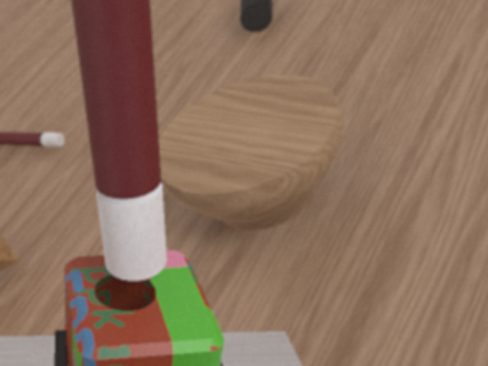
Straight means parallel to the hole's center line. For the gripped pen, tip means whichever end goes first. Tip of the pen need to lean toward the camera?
Yes
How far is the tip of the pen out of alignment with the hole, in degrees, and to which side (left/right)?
7.2 degrees, right
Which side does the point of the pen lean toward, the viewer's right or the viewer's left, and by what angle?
The viewer's right, 7.2°
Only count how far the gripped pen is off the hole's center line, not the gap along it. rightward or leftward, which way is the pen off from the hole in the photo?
rightward
